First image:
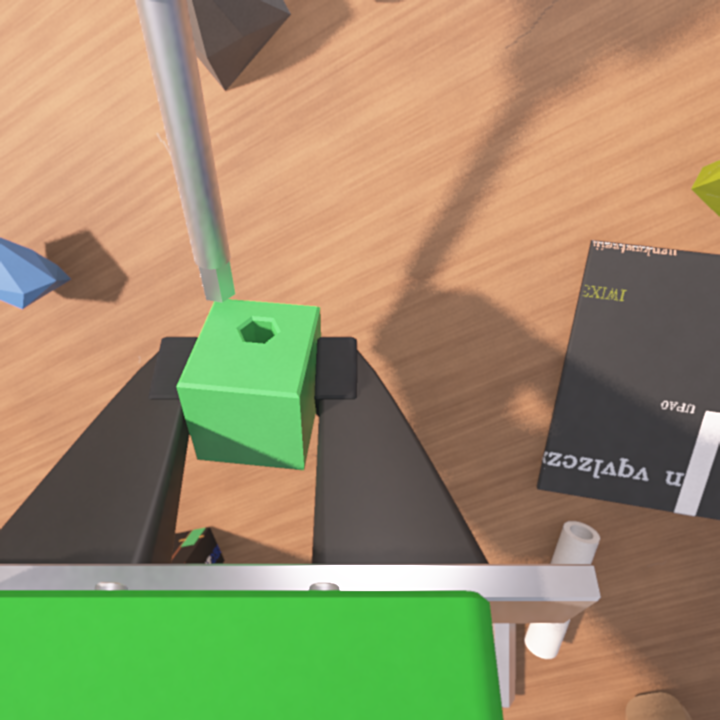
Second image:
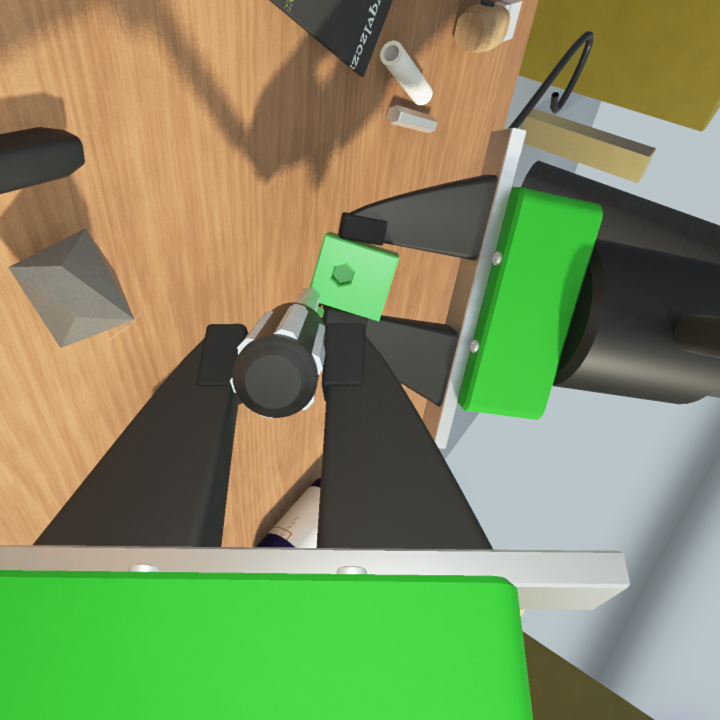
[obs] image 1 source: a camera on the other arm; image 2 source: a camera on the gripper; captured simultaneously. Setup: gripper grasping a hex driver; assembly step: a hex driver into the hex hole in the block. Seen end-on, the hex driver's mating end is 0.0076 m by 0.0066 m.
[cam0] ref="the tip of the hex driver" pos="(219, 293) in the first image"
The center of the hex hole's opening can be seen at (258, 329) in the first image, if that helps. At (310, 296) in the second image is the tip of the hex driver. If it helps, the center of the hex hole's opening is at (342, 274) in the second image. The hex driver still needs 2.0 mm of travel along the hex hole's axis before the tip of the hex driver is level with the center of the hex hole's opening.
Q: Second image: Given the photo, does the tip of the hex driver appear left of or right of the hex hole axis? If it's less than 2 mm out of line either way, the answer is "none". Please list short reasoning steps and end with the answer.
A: Tip at (310, 296), hex hole at (342, 274)
Gap along the axis ≈ 2.0 mm
Pushed straight in, it lands at (310, 295)
Its miss has a component of 31.6 px left
Scale that way ≈ 2.73 px/mm
Offset = 31.6 / 2.73 = 11.6 mm
Answer: Left
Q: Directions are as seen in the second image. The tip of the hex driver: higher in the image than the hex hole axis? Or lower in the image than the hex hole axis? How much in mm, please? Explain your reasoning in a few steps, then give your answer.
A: Tip at (310, 296), hex hole at (342, 274)
Gap along the axis ≈ 2.0 mm
Pushed straight in, it lands at (310, 295)
Its miss has a component of 20.8 px down in the image
Scale that way ≈ 2.74 px/mm
Offset = 20.8 / 2.74 = 7.6 mm
Answer: Lower, 7.6 mm
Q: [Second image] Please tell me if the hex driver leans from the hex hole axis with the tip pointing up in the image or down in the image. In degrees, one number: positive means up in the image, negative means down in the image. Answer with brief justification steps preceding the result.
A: Tip at (310, 296)
50 mm back along its center line: (298, 323)
If it were straight, that would be at (289, 321)
The difference has a component of 2.2 px down in the image
At about 3.49 px/mm, that's 2.2 / 3.49 = 0.6 mm
Its tail end leans asin(0.6 / 50) = 1° that way, so its tip points up in the image
Answer: 1
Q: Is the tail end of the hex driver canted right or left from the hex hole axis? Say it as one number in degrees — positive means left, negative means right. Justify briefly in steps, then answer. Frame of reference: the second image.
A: Tip at (310, 296)
50 mm back along its center line: (298, 323)
If it were straight, that would be at (289, 321)
The difference has a component of 9.0 px right
At about 3.52 px/mm, that's 9.0 / 3.52 = 2.6 mm
Its tail end leans asin(2.6 / 50) = 3° that way, so its tip points left
Answer: -3
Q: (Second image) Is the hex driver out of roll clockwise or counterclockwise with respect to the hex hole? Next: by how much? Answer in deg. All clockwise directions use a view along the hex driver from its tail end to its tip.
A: Clockwise, 5°
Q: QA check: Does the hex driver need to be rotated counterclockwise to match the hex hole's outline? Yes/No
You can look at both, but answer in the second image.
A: Yes
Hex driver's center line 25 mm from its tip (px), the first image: (200, 196)
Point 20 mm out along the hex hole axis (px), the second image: (338, 281)
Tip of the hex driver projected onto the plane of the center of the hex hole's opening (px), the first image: (221, 300)
